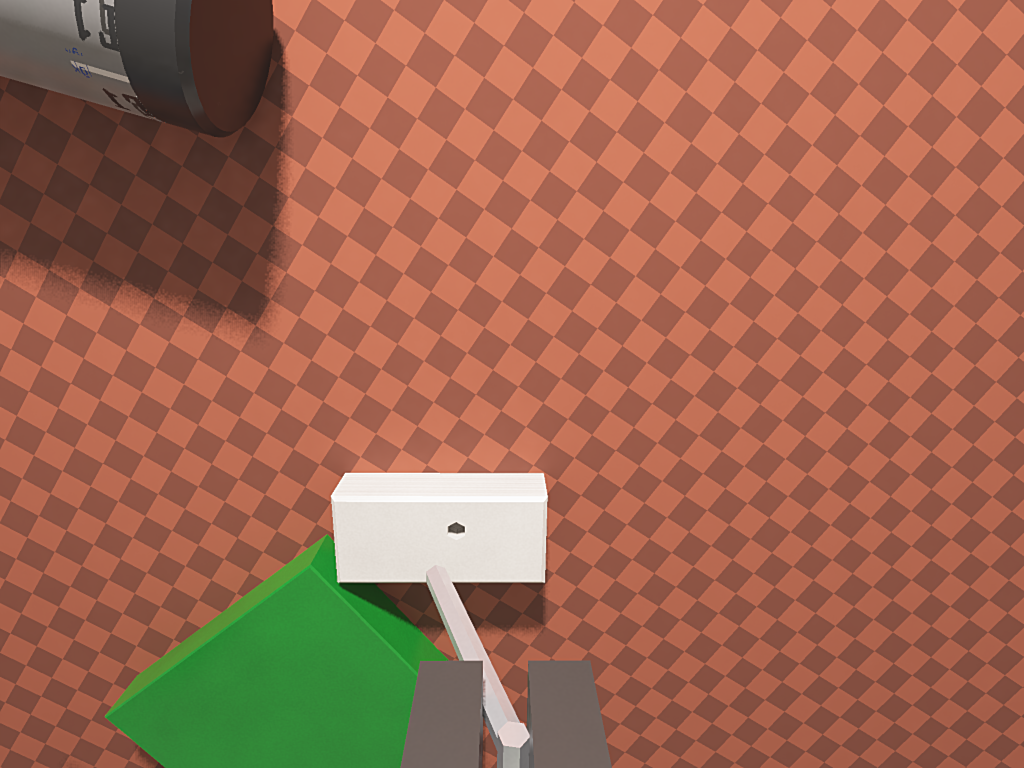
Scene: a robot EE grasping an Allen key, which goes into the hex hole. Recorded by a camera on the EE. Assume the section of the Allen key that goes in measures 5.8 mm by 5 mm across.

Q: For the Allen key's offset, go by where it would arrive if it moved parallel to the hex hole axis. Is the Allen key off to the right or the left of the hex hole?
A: It's off to the left.

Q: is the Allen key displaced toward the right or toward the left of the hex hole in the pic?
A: toward the left

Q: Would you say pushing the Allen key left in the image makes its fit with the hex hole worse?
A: Yes

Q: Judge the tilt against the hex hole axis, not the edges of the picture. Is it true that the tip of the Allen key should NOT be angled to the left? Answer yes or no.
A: yes

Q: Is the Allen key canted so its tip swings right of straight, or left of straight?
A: Left

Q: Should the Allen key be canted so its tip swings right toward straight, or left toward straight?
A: Right

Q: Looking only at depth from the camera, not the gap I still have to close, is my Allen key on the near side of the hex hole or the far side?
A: It's on the near side.

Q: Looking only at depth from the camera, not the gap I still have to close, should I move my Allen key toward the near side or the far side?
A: Toward the far side.

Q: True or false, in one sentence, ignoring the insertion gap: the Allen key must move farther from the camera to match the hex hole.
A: True, it must move farther from the camera.
